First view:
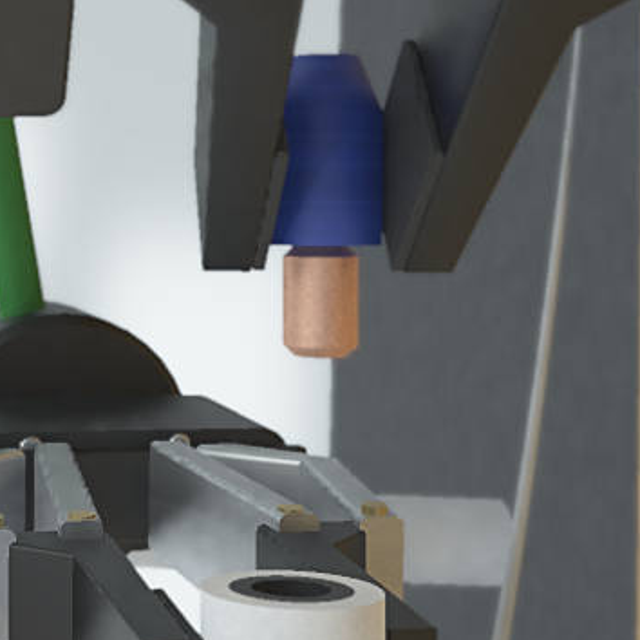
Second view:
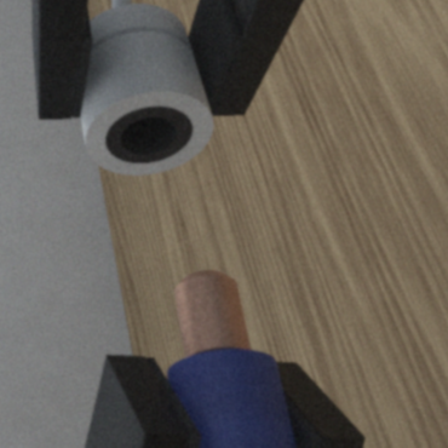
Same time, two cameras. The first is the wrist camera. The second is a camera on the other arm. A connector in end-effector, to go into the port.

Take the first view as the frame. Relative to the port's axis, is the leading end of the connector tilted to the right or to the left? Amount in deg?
0°
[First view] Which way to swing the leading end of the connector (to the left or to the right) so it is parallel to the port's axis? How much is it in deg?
0°
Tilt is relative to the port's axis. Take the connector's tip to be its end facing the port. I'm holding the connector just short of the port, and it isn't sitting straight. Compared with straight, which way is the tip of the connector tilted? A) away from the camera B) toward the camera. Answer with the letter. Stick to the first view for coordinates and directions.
A
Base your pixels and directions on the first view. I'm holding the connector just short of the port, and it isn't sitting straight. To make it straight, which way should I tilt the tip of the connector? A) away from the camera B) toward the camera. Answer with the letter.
B
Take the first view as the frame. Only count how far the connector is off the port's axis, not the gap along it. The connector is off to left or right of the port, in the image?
Right
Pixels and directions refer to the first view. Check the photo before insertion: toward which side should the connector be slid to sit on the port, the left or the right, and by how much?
The left, 3.6 mm
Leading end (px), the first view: [319, 355]
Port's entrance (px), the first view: [290, 588]
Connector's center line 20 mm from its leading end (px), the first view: [320, 197]
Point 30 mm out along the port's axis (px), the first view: [290, 347]
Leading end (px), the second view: [203, 279]
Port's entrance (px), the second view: [148, 136]
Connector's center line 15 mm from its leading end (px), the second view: [222, 375]
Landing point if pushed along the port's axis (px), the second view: [168, 137]
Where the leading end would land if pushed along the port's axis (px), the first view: [320, 588]
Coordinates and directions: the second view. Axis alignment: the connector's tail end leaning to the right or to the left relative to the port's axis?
Left
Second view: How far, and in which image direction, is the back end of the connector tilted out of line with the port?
3° to the left
